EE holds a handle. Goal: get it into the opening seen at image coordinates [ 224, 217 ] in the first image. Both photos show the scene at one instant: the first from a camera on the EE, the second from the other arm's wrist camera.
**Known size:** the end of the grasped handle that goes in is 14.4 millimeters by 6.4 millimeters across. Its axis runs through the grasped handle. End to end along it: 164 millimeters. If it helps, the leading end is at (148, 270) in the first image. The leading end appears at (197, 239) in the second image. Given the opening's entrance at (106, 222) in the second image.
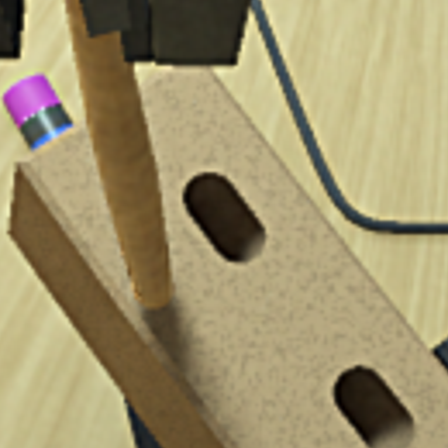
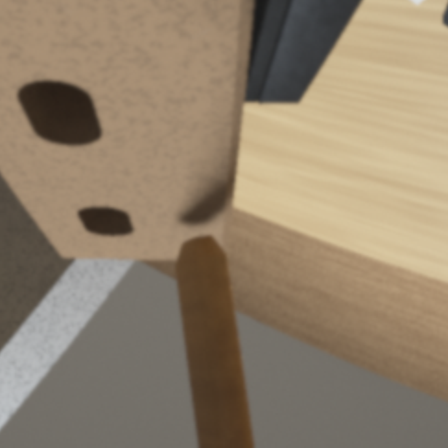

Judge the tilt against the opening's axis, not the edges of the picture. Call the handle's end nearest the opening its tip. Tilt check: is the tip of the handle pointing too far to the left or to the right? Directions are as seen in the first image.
right

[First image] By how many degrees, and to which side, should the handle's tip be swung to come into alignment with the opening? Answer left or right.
11 degrees, left

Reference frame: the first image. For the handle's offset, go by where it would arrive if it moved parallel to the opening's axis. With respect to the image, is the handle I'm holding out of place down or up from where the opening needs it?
down

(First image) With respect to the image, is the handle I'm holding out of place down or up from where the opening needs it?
down

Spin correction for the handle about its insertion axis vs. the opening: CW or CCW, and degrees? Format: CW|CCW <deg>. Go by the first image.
CCW 22

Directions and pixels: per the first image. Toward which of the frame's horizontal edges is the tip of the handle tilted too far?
Toward the bottom edge

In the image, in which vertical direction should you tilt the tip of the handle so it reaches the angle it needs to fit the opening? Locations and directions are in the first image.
Up
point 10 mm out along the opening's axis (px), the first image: (236, 204)
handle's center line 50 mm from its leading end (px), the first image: (128, 179)
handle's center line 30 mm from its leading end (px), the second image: (219, 400)
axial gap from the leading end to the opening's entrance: 3.6 mm
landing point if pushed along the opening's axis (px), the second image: (196, 221)
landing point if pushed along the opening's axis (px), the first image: (145, 274)

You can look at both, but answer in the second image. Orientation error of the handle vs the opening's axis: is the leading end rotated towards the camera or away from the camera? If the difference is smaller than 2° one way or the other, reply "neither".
towards

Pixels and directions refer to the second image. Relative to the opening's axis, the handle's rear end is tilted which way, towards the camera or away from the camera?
away
